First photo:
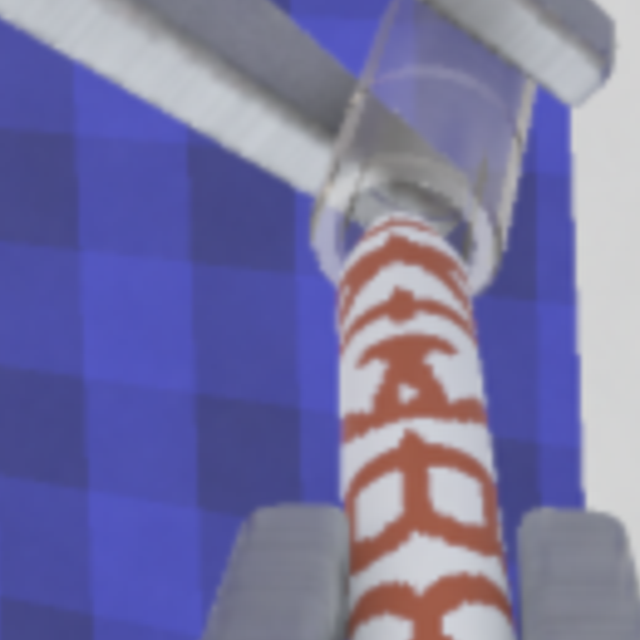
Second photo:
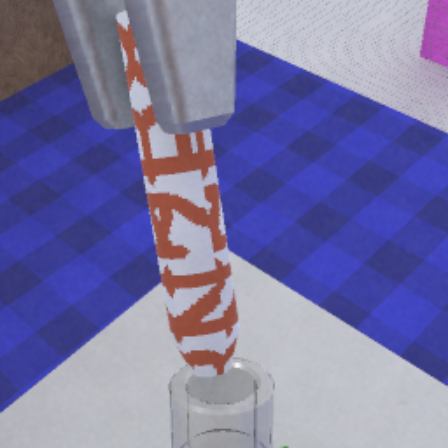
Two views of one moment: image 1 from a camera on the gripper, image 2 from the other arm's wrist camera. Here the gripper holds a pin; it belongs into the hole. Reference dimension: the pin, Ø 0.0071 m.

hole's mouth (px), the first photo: (404, 242)
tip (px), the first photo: (399, 243)
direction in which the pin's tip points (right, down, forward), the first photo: [-0.08, -0.42, 0.90]
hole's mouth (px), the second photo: (221, 381)
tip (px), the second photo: (211, 369)
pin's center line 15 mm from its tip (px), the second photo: (189, 229)
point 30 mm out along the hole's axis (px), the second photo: (218, 97)
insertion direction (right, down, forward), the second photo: [0.00, 0.93, 0.36]
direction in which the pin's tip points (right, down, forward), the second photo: [0.14, 0.97, 0.21]
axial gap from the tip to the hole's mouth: 2 mm
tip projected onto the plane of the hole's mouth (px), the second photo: (211, 385)
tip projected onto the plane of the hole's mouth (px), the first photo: (405, 223)
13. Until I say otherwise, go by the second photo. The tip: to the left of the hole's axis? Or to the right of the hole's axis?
left
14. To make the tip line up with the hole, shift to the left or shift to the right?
right
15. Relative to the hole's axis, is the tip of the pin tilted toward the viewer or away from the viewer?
toward
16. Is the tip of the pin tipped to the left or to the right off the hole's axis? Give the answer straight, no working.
right
